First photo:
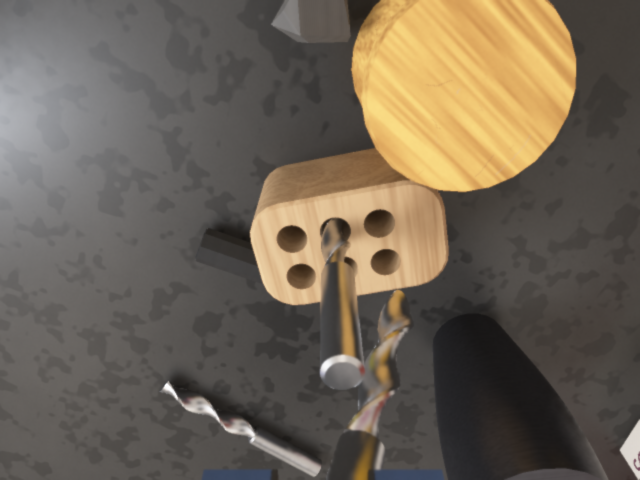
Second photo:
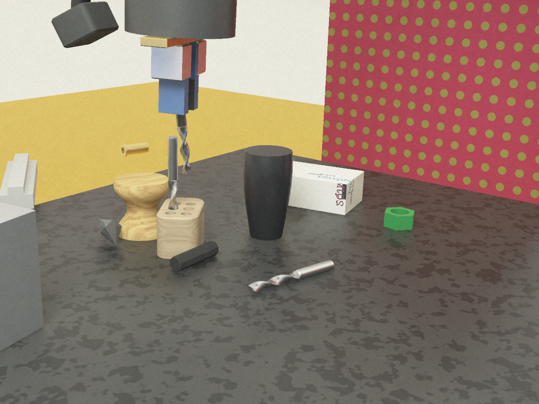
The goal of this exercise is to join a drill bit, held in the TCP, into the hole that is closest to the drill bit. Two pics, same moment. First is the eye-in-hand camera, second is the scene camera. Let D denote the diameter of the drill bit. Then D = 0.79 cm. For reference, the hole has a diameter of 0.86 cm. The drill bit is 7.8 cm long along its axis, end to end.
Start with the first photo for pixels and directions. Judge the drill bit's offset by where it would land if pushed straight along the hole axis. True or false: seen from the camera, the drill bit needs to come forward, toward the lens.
False

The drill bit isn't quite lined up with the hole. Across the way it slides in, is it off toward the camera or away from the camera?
toward

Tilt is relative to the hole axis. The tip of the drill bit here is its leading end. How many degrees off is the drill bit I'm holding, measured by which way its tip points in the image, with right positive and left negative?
16°

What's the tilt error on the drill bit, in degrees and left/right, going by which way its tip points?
16° right
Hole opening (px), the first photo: (385, 262)
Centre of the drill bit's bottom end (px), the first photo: (401, 303)
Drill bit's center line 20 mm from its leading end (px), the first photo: (386, 357)
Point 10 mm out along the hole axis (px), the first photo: (389, 280)
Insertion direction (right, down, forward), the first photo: [0.00, -0.45, 0.89]
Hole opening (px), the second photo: (190, 204)
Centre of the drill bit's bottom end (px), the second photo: (187, 172)
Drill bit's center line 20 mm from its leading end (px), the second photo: (184, 151)
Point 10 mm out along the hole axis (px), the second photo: (190, 192)
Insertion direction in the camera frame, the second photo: [-0.03, 0.95, 0.30]
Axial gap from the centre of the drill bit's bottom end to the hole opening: 26.3 mm
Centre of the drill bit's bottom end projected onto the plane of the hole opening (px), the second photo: (187, 203)
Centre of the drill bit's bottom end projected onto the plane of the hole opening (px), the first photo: (388, 252)
